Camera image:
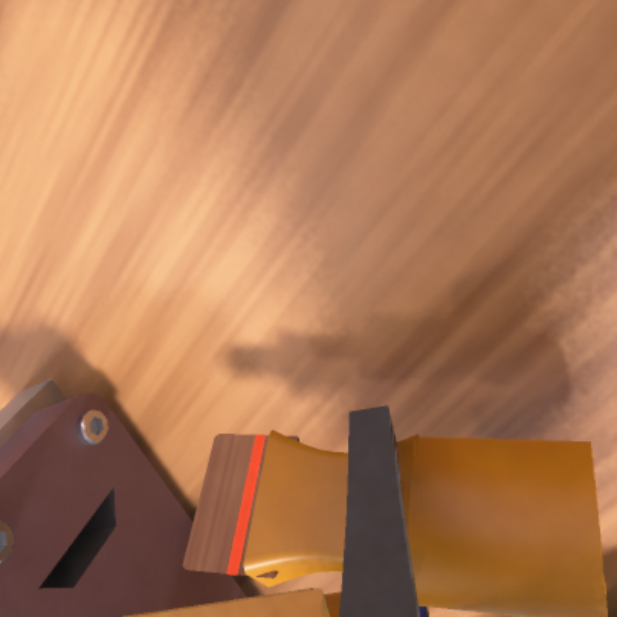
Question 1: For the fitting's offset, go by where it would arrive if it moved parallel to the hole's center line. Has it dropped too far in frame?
No
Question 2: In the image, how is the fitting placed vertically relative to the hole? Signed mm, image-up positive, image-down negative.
+2 mm
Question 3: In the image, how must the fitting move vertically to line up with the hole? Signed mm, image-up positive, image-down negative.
-2 mm
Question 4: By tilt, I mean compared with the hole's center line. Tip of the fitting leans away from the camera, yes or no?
No
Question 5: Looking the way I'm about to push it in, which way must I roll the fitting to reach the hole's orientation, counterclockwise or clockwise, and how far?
Clockwise, 29°.
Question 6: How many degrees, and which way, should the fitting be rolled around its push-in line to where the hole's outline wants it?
29° clockwise.
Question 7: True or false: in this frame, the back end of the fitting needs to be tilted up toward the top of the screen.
True
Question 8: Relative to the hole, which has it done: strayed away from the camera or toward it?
toward
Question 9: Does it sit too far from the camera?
No.
